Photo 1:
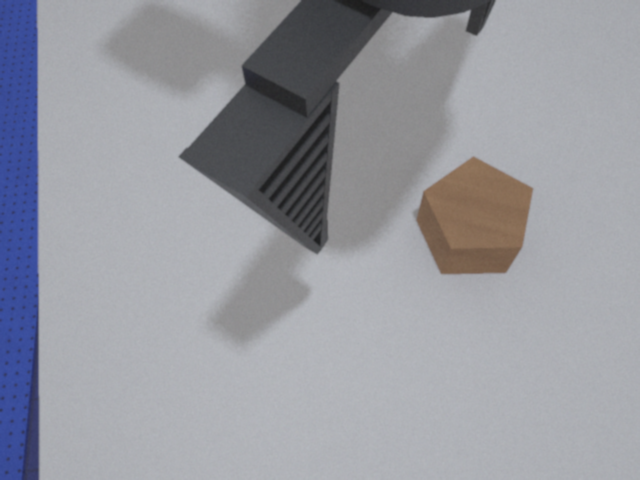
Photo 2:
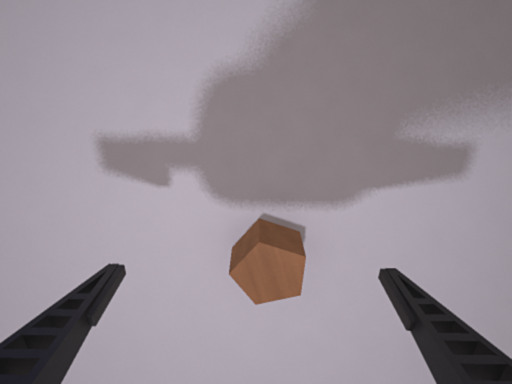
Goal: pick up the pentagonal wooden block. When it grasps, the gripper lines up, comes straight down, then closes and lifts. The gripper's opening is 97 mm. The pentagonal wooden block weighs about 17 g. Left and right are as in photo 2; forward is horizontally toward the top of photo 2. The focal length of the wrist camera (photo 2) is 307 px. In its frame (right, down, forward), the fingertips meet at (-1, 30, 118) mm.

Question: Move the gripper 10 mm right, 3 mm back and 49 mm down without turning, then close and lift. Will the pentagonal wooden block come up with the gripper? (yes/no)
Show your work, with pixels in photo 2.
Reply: Open fingertips: (181, 214) and (363, 217)
Their height above the table: 11 mm
Way in: clear.
Between the pads: nothing. They close 6 mm to the side of it.
Answer: no

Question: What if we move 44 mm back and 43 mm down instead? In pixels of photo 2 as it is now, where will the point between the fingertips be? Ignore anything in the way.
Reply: (253, 283)

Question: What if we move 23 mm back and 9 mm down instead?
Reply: (253, 300)

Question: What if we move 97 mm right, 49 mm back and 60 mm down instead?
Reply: (408, 271)

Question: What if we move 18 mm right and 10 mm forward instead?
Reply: (300, 249)
